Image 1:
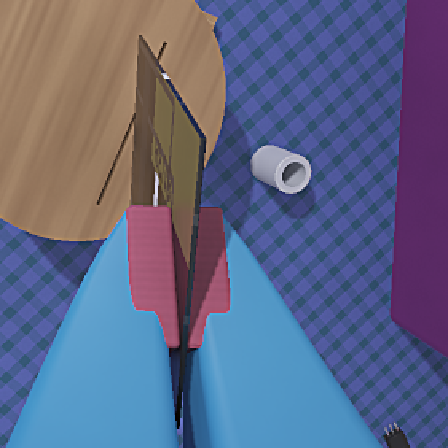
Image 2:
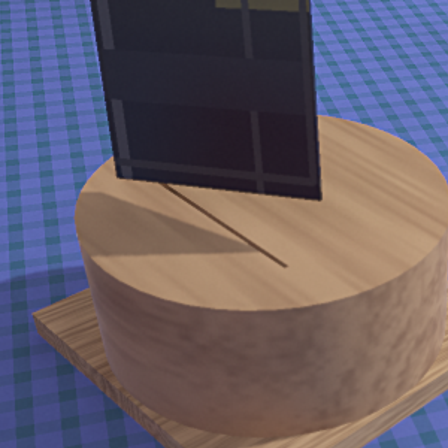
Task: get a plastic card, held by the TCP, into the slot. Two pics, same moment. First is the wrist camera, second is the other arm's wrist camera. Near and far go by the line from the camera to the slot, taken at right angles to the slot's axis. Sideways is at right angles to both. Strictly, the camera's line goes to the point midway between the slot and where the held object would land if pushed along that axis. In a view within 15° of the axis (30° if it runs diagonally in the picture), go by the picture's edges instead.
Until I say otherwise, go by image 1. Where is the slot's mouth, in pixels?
(131, 124)
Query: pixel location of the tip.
(135, 125)
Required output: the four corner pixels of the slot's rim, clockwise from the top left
(162, 44), (166, 46), (101, 202), (97, 201)
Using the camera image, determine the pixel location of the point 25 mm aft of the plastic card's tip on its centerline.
(145, 156)
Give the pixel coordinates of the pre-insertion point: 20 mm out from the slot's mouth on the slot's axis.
(155, 138)
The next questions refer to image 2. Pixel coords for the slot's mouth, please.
(212, 217)
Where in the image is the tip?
(216, 189)
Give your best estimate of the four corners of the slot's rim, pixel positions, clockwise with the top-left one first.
(145, 175), (150, 173), (285, 264), (281, 266)
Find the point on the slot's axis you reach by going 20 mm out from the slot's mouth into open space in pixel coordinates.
(201, 139)
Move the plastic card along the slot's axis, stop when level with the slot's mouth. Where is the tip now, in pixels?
(219, 215)
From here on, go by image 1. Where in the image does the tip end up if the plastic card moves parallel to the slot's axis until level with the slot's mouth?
(127, 121)
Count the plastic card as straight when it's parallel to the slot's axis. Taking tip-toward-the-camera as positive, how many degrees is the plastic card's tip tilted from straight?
-8 degrees
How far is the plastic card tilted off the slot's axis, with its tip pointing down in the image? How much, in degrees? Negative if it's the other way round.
-14
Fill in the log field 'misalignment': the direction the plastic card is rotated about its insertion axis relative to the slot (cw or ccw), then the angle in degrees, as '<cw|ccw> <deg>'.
ccw 23
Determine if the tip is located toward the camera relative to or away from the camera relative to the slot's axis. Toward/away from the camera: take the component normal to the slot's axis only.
toward
